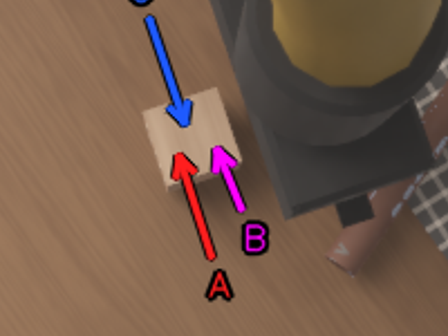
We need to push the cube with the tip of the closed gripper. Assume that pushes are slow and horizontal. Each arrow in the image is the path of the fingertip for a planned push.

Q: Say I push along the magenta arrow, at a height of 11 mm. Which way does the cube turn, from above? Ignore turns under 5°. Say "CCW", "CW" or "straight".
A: CCW
